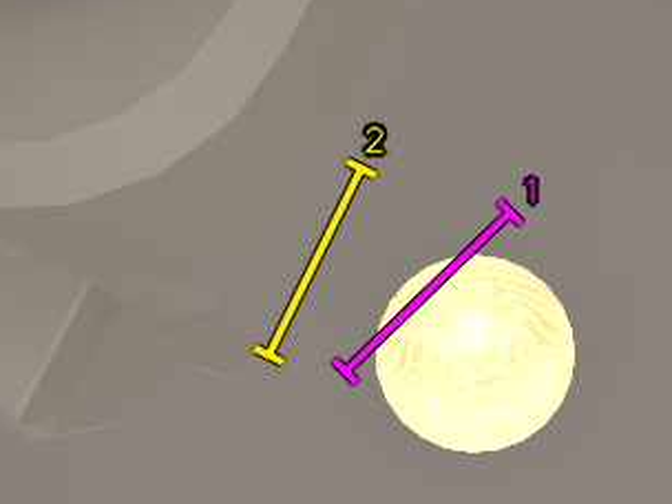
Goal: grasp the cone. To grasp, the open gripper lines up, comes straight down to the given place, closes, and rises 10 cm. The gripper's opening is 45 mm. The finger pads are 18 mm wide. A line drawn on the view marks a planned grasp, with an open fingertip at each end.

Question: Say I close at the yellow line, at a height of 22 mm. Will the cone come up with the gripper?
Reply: No.
